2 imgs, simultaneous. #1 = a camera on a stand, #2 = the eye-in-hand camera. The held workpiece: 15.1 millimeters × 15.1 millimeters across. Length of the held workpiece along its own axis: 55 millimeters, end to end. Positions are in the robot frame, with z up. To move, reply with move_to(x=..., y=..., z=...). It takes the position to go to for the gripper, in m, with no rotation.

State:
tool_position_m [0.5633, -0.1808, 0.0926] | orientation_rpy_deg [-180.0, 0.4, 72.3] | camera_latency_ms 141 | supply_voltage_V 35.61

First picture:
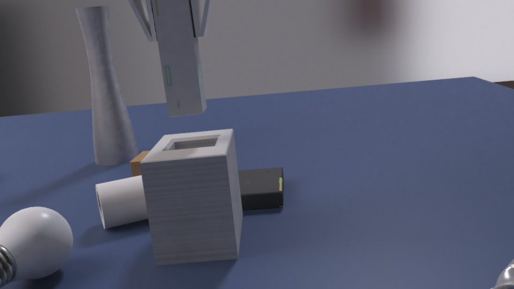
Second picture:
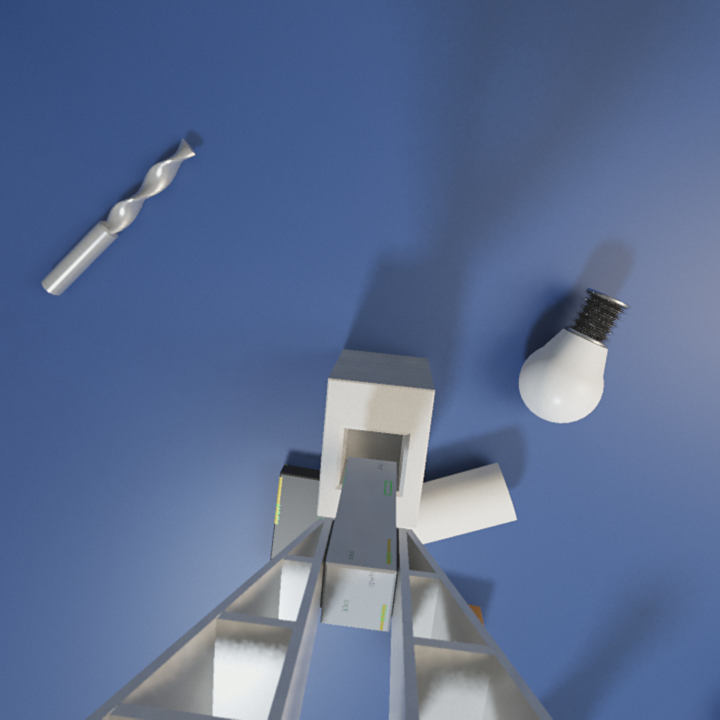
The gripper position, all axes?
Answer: [0.5633, -0.1808, 0.0926]
